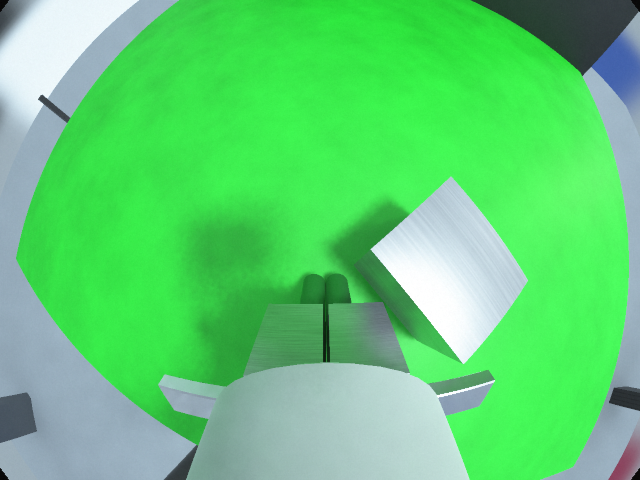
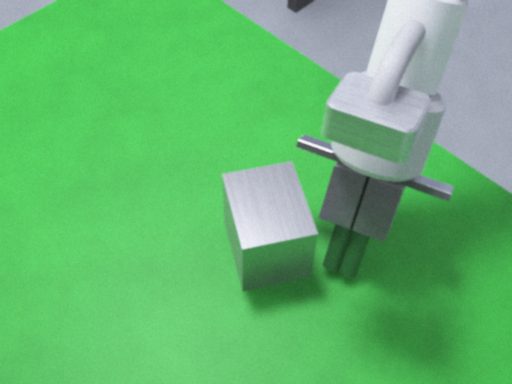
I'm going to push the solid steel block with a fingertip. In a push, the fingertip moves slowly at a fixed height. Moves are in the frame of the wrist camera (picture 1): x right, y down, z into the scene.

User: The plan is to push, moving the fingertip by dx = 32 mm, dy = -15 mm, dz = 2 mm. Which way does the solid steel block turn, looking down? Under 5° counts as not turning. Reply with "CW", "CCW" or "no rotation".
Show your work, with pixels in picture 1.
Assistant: The push goes from [325, 284] to [379, 257].
In picture 1, it goes mostly right.
The center of mass is at [434, 273]. Projected to the push's height, it's at [418, 276].
The push's line passes above the center of mass.
Pushing right, above the center of mass, turns it clockwise.
Answer: CW

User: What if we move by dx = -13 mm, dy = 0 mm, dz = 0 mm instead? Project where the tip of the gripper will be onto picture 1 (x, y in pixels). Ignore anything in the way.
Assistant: [302, 284]
